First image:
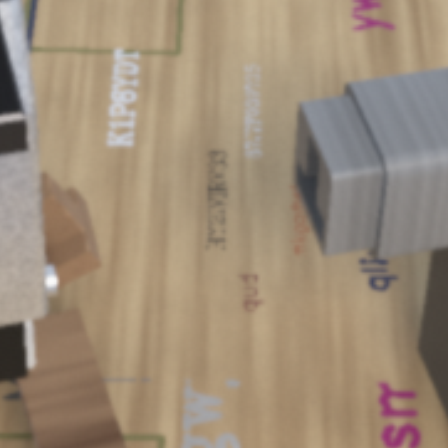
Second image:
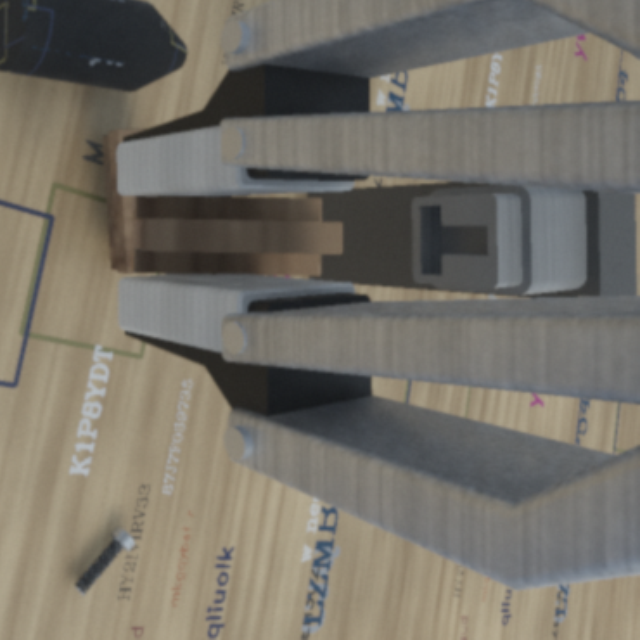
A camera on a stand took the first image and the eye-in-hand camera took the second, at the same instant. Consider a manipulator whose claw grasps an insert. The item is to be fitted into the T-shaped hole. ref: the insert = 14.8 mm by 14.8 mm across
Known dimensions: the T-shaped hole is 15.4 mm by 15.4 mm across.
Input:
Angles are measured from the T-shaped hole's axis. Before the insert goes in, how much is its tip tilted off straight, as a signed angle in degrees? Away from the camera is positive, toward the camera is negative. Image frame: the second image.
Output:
-28°
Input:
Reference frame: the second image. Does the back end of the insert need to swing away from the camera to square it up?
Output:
No
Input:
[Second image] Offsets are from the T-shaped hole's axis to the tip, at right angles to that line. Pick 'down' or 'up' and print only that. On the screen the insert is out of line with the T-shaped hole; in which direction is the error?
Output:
up
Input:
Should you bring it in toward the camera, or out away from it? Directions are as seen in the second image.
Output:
Out away from it
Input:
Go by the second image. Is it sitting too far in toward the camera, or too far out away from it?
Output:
Too far in toward the camera
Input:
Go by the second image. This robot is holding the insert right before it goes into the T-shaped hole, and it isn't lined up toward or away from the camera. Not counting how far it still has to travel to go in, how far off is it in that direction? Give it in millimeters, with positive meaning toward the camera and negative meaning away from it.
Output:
+1.1 mm
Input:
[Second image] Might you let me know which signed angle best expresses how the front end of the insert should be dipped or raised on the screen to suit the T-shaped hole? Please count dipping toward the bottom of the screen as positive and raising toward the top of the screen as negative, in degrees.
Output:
-3°
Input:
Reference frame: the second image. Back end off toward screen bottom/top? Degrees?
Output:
Toward screen top, 3°
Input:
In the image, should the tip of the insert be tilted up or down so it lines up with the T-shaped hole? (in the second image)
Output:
up
